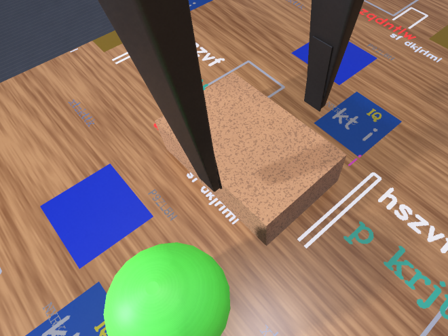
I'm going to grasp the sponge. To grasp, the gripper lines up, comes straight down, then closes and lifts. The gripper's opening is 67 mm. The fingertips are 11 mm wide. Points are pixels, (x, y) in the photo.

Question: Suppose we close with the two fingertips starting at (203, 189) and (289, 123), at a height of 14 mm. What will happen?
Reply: It's held firmly, and lifts cleanly.
